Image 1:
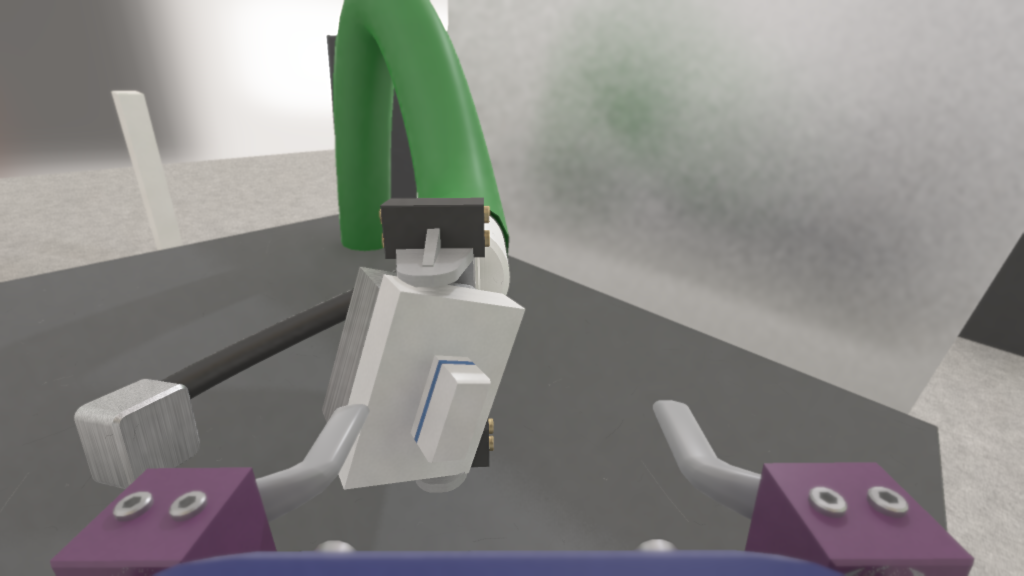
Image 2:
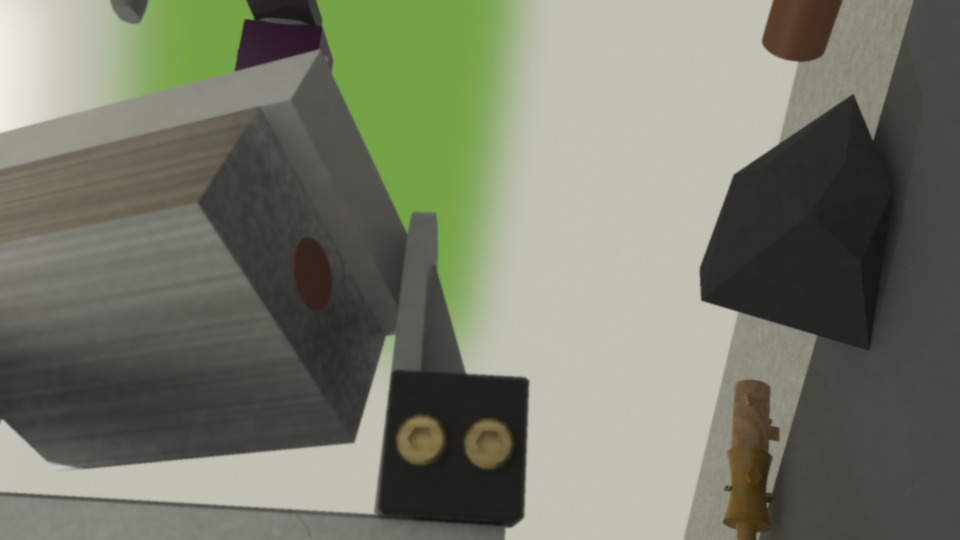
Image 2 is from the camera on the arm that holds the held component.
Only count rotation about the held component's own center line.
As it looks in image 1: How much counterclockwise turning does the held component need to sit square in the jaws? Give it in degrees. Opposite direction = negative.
19
